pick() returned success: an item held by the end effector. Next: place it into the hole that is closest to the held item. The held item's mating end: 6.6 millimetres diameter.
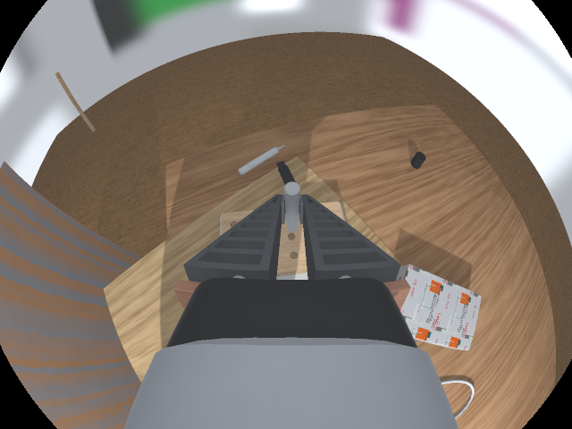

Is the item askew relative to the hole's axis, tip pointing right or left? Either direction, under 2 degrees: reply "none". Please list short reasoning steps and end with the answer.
Tip at x=292, y=233
50 mm back along its center line: x=292, y=213
If it were straight, that would be at x=292, y=213
The difference has a component of 0.0 px right
At about 1.14 px/mm, that's 0.0 / 1.14 = 0.0 mm
Its top leans asin(0.0 / 50) = 0° that way
Answer: none

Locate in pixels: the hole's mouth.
x=291, y=236

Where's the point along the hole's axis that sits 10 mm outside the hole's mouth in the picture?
x=291, y=233

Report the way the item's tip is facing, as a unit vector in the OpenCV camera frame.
[0.01, 0.46, 0.89]

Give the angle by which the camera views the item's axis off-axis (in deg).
20 degrees

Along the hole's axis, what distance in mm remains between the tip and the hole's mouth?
Can't tell exactly at this size: roughly 0 to 16 mm. A closer look would help.

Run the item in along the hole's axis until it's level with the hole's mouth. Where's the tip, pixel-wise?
x=292, y=237
